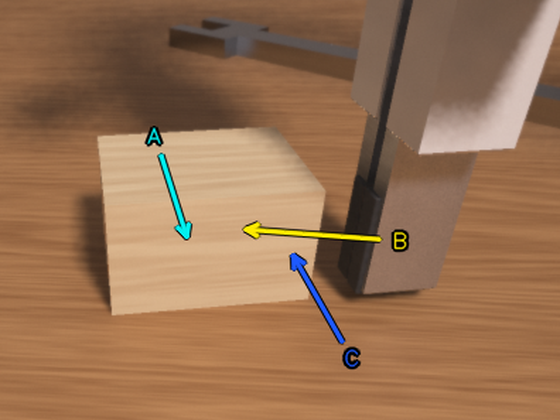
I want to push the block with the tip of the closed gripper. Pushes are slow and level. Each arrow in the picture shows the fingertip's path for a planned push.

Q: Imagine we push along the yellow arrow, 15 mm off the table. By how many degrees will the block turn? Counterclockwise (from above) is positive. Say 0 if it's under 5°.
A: 0
